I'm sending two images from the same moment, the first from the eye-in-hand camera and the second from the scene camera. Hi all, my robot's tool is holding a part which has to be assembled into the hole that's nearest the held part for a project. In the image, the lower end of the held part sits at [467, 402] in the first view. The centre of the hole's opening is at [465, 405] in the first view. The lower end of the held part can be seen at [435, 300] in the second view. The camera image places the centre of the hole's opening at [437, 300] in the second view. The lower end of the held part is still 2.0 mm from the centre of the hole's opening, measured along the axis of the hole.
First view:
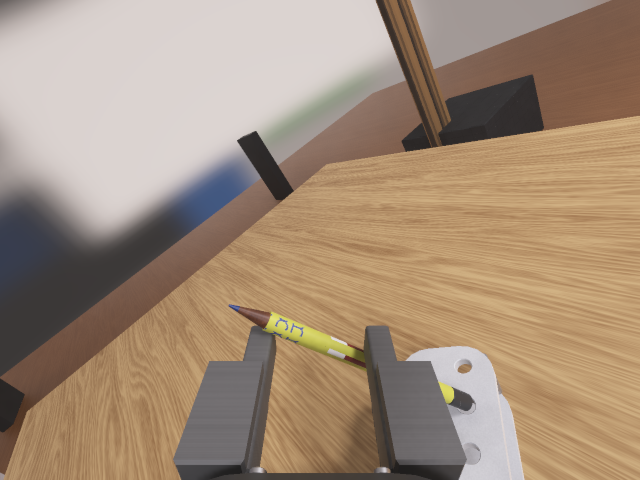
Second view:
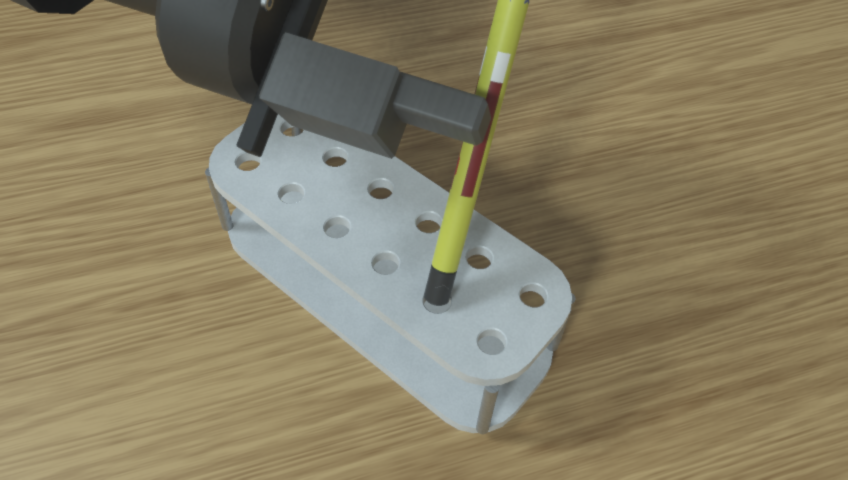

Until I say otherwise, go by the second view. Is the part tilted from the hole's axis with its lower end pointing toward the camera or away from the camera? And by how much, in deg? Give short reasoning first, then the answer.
If it were straight, the part would be seen about 31° from end-on
It's seen about 61° from end-on
Its back end leans 61 - 31 = 30° away from the camera, so its lower end points toward the camera
Final answer: Toward, 30°
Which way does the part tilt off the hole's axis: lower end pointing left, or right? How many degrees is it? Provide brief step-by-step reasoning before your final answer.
Lower end at [435, 300]
50 mm back along its center line: [469, 170]
If it were straight, that would be at [442, 216]
The difference has a component of 24.4 px right
At about 3.19 px/mm, that's 24.4 / 3.19 = 7.6 mm
Its back end leans asin(7.6 / 50) = 9° that way, so its lower end points left
Final answer: Left, 9°
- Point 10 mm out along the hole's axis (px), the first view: [460, 394]
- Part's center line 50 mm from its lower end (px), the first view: [394, 372]
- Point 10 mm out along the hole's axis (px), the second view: [438, 285]
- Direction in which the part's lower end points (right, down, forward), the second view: [-0.21, 0.88, 0.42]
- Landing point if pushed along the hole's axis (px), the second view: [435, 303]
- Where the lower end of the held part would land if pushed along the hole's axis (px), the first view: [468, 404]
